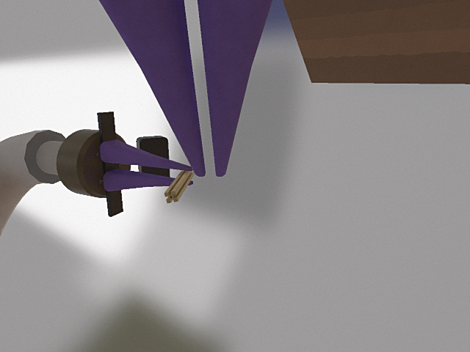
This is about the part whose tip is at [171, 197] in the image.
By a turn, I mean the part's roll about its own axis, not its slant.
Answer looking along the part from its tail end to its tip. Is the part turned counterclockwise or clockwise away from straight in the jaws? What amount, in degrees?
12 deg clockwise
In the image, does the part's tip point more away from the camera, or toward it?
Toward
